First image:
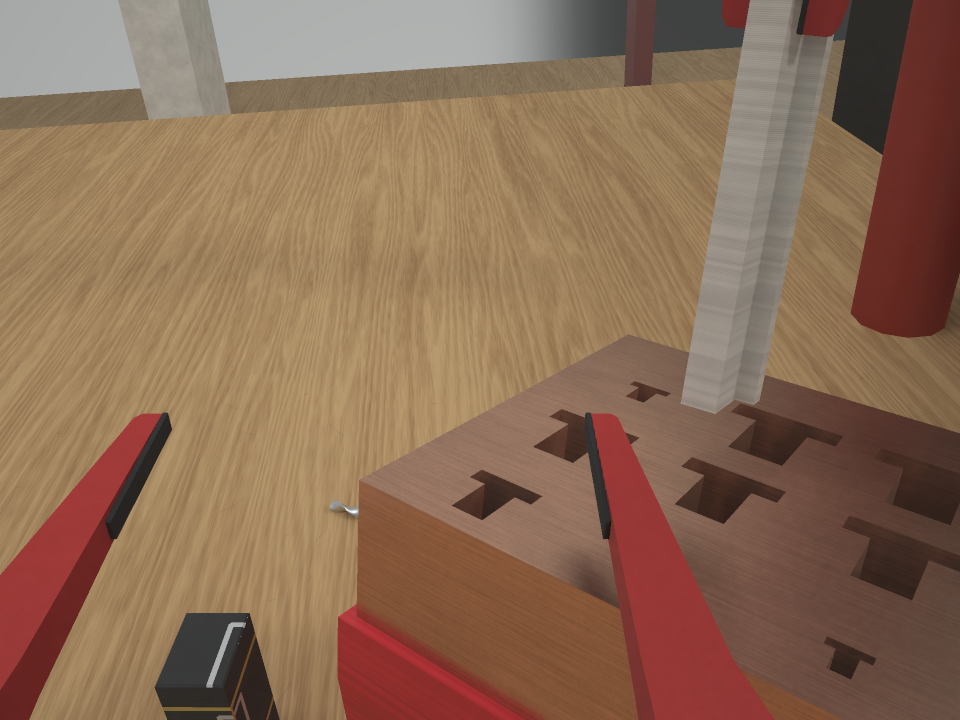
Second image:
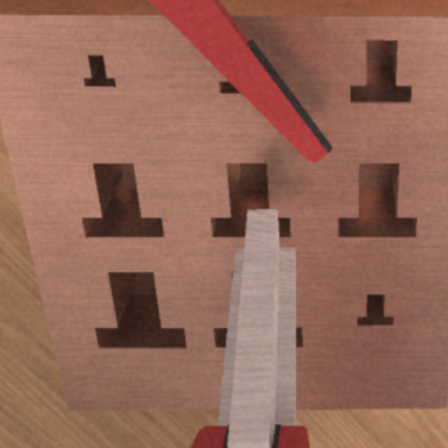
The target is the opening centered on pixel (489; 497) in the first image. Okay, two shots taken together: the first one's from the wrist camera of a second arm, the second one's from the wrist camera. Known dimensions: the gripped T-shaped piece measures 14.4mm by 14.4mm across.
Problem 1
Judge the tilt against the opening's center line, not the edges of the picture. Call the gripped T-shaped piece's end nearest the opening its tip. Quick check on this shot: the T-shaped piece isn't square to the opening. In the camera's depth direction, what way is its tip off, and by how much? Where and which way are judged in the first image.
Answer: Toward the camera, 4°
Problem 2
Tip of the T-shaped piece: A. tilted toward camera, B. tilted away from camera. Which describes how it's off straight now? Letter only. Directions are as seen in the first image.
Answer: A
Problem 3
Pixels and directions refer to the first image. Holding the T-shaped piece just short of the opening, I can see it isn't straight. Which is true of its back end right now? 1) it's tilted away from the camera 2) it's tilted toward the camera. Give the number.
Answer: 1
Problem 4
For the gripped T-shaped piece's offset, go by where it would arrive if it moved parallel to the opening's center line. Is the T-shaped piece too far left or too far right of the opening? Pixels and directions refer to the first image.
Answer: right
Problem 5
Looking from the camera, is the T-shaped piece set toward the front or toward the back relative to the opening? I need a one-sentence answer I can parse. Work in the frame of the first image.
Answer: It is set toward the back.
